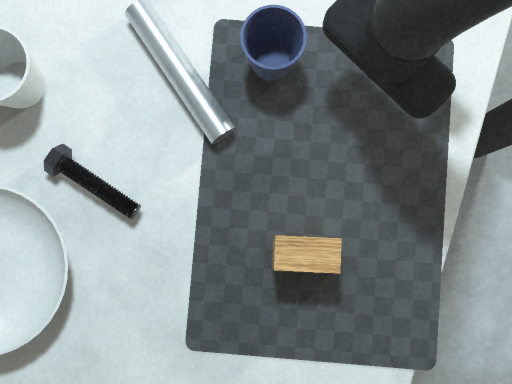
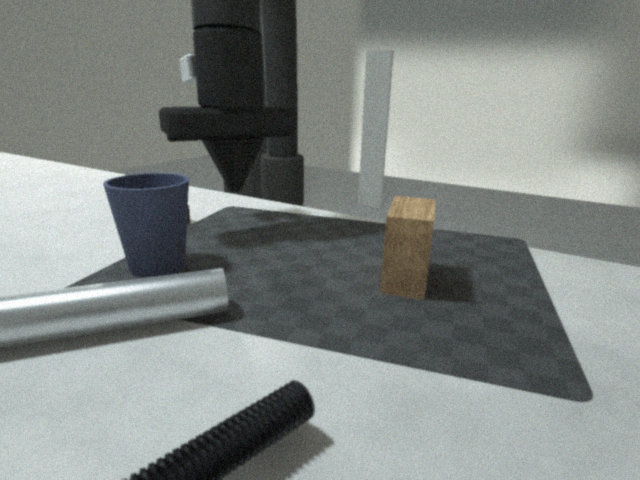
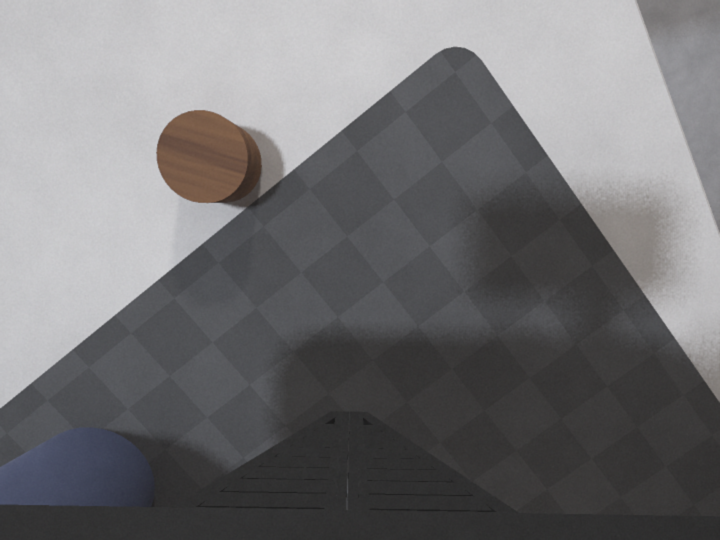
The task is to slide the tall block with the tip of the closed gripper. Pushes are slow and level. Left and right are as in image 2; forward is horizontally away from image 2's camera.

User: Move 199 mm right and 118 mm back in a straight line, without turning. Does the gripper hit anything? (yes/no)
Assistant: yes
